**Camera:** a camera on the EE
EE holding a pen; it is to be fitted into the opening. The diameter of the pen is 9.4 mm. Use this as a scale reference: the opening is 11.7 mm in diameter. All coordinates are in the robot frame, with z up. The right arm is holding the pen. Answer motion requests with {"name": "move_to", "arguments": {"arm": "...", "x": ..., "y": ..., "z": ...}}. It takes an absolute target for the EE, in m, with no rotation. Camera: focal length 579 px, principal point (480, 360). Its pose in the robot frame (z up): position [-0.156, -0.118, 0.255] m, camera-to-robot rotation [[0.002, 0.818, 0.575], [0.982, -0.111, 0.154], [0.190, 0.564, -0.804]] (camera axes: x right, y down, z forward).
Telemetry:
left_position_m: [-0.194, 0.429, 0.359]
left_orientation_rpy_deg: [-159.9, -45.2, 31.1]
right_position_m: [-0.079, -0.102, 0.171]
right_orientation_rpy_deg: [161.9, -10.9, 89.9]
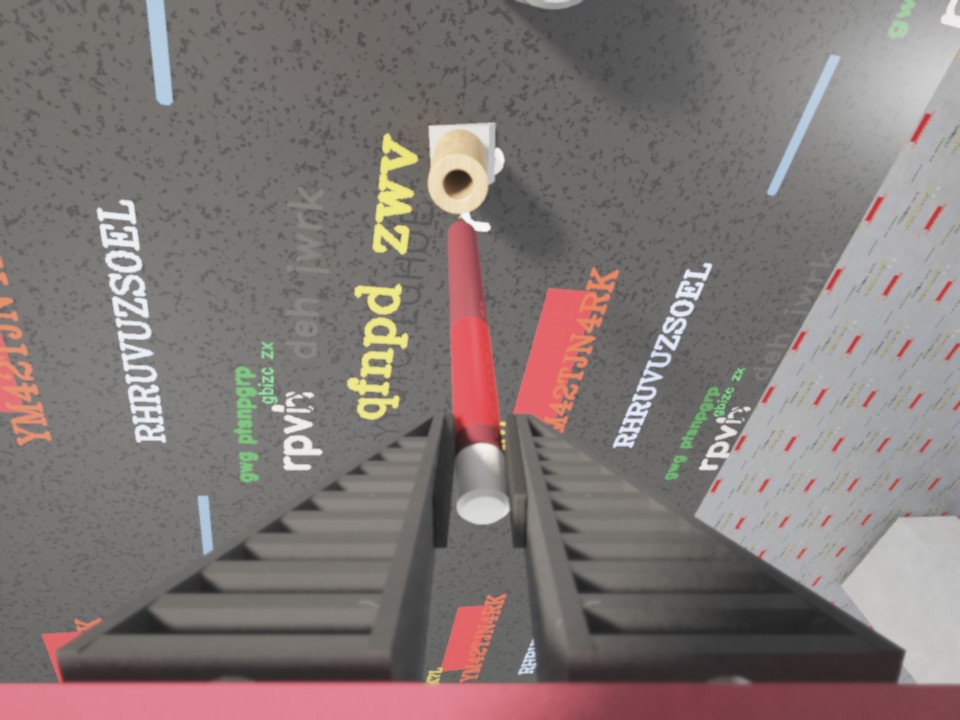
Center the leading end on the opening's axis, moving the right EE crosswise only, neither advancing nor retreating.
{"name": "move_to", "arguments": {"arm": "right", "x": -0.081, "y": -0.103, "z": 0.171}}

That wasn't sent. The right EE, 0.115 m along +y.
{"name": "move_to", "arguments": {"arm": "right", "x": -0.079, "y": 0.013, "z": 0.171}}
